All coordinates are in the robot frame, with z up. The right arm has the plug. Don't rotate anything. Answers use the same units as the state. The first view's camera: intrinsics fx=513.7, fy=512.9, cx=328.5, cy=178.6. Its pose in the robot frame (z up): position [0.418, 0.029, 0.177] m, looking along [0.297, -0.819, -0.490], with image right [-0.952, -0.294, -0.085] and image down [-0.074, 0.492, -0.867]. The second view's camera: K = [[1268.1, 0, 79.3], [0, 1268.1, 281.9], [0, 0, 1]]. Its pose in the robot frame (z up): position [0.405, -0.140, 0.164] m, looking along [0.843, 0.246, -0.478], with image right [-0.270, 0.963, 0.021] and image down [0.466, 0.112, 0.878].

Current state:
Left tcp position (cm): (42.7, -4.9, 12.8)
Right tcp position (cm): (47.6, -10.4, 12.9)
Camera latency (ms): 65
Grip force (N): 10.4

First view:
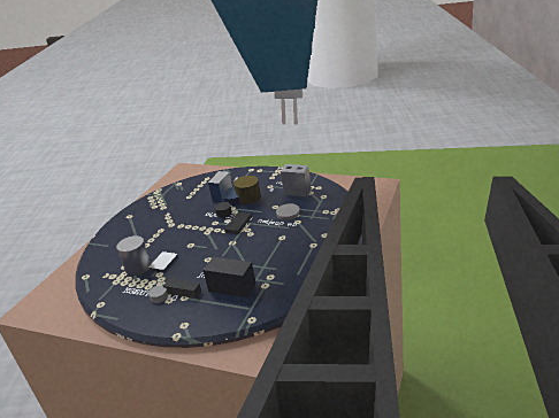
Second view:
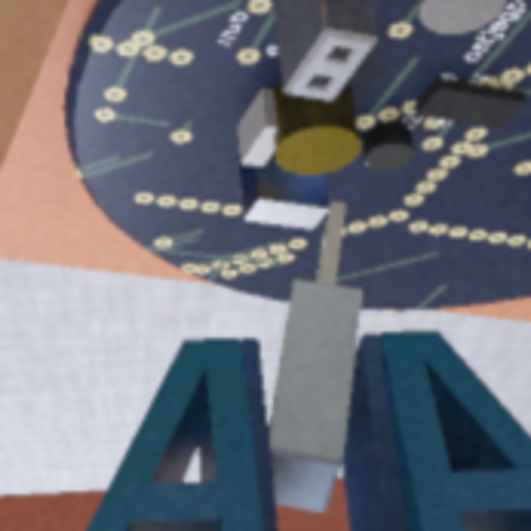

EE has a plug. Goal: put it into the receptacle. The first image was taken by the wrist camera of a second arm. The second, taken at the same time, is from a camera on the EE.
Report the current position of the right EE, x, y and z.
(47.6, -10.4, 12.9)

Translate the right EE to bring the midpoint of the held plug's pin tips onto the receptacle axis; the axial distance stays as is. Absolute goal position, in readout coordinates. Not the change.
(47.6, -10.3, 12.9)
